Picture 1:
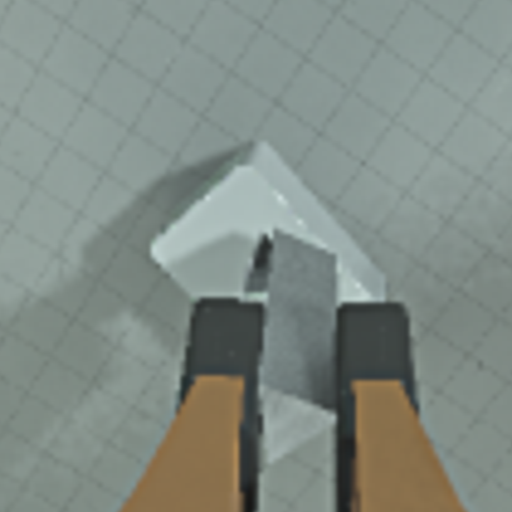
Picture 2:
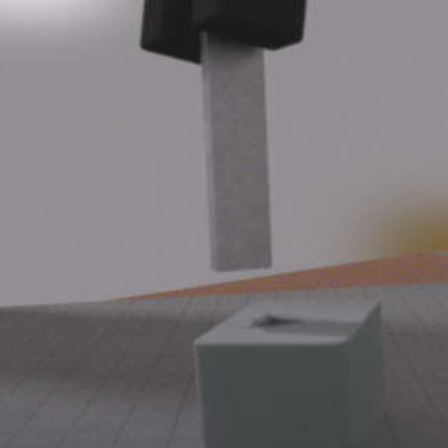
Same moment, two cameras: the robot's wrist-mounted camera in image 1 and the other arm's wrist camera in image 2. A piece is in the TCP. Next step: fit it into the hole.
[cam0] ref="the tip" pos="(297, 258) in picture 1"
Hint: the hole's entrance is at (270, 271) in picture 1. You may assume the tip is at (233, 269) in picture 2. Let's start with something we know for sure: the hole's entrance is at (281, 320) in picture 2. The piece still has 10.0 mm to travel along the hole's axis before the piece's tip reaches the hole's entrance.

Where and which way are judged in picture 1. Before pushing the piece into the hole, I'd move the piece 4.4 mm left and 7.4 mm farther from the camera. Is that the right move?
Not yet. Swing the piece's back end 4 deg left and 2 deg closer to the camera, pivoting on its tip. Roll it 24 deg clockwise, as seen from its back end. Then make that move, and push it straight in.
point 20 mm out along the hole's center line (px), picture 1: (260, 305)
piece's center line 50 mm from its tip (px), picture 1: (292, 374)
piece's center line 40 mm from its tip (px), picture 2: (224, 54)
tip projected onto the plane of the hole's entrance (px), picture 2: (237, 320)
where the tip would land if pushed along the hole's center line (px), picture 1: (301, 243)
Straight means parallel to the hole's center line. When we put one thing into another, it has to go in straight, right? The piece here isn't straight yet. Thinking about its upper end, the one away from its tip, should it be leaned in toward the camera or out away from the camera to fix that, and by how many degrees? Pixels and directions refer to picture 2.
In toward the camera, 4 degrees.
